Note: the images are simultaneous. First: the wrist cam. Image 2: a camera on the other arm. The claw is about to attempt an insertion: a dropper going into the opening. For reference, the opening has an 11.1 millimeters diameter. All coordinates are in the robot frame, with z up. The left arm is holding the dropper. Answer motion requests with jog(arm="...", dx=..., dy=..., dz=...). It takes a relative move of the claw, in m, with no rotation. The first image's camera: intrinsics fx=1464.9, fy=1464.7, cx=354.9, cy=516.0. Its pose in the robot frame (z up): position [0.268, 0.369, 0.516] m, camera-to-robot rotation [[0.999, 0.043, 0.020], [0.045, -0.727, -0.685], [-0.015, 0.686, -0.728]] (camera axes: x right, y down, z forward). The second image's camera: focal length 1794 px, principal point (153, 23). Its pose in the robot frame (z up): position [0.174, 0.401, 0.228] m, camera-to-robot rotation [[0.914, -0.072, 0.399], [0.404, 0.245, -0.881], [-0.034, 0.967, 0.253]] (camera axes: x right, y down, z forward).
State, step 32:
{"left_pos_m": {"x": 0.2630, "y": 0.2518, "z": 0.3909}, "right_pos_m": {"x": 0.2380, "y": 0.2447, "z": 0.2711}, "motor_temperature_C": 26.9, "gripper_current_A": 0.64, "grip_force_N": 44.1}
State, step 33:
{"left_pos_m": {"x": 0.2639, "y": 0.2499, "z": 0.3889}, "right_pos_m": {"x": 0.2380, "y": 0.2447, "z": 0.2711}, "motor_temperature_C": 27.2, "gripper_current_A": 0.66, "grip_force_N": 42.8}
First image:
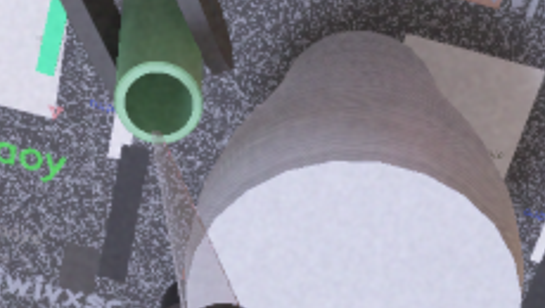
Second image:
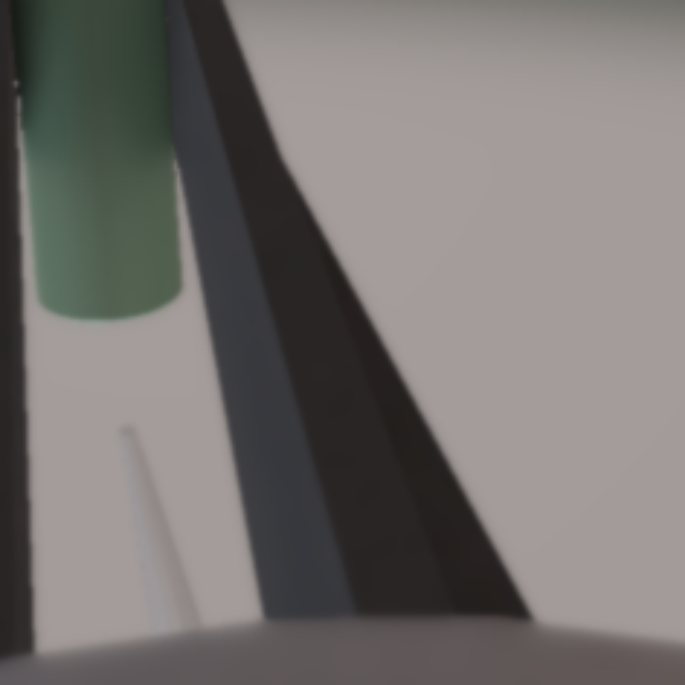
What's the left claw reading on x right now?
0.2639 m
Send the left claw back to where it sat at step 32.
jog(arm="left", dx=-0.0009, dy=0.0019, dz=0.0020)
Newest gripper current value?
0.66 A
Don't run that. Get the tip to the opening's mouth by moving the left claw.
jog(arm="left", dx=-0.0014, dy=-0.0021, dz=-0.0138)
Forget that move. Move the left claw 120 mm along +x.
jog(arm="left", dx=0.1200, dy=0.0000, dz=0.0000)
